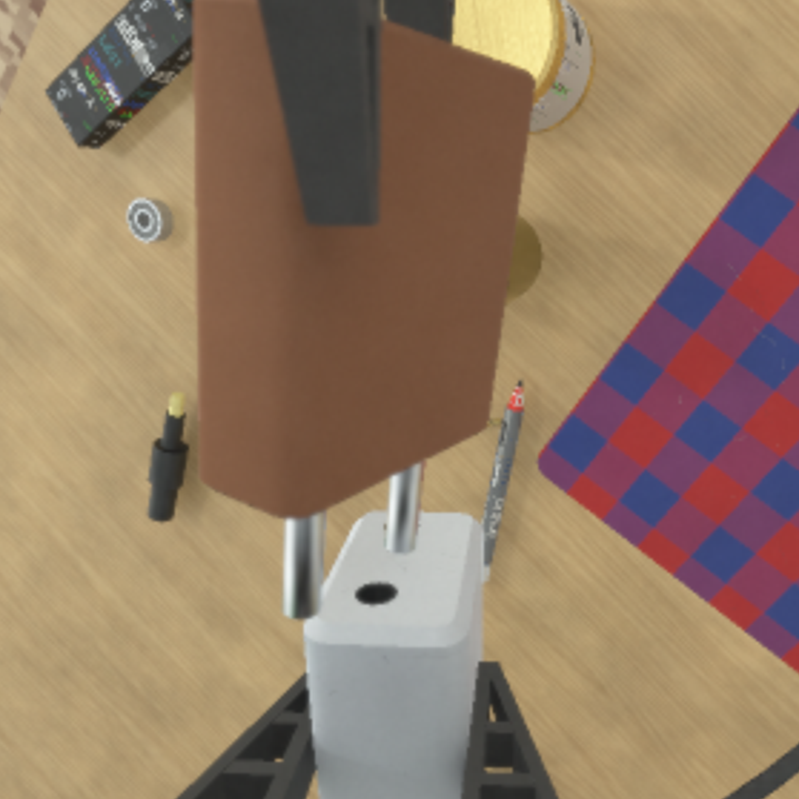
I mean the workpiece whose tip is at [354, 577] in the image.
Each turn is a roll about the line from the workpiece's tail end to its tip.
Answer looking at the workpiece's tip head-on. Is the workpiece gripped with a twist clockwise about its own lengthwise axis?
no

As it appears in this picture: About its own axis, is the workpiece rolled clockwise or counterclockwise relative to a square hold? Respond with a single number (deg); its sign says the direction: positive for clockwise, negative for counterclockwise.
26.2

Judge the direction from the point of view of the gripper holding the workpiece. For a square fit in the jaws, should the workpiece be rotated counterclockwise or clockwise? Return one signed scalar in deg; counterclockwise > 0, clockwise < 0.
26.2

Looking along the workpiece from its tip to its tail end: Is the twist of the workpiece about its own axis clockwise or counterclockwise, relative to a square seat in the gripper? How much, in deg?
26.2 degrees counterclockwise
